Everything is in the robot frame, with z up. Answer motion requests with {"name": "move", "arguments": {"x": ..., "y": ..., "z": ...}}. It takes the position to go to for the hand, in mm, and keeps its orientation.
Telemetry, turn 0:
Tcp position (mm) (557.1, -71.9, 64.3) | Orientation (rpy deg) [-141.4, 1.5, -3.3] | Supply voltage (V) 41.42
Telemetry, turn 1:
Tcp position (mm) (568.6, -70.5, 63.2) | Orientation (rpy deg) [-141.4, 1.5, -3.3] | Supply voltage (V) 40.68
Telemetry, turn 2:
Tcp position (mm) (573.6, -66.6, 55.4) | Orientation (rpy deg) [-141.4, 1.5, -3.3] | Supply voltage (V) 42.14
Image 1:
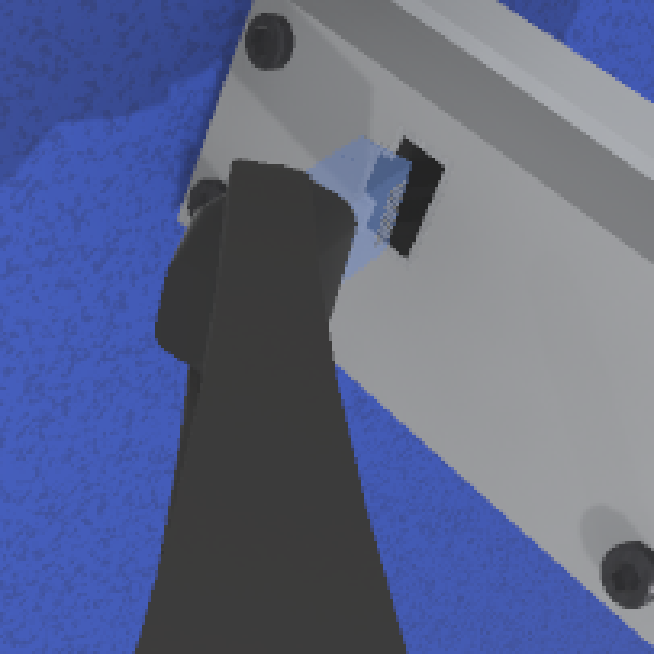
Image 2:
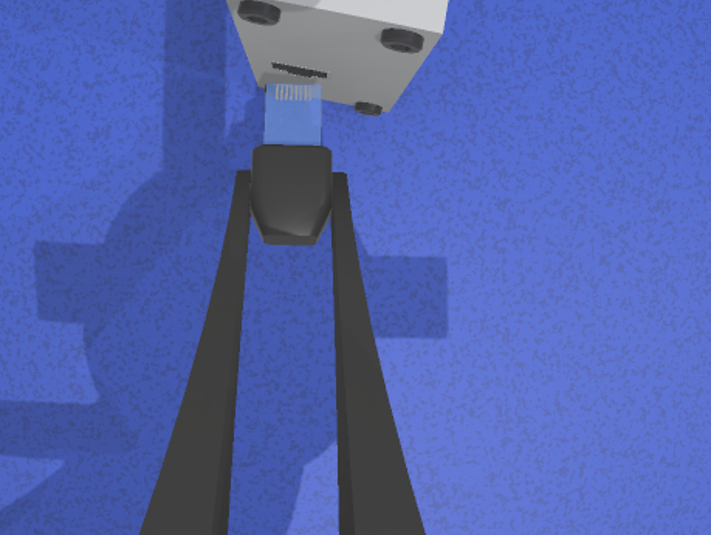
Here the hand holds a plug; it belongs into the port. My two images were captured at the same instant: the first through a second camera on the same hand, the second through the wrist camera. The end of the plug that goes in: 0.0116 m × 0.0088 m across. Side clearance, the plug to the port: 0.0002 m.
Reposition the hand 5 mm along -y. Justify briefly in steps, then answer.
Now at (573.6, -66.6, 55.4)
Move by (0.0, -5.0, 0.0)
x: 573.6 + 0.0 = 573.6
y: -66.6 - 5.0 = -71.6
z: 55.4 + 0.0 = 55.4
Answer: {"name": "move", "arguments": {"x": 573.6, "y": -71.6, "z": 55.4}}
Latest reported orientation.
[-141.4, 1.5, -3.3]
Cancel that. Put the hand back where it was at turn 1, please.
{"name": "move", "arguments": {"x": 568.6, "y": -70.5, "z": 63.2}}
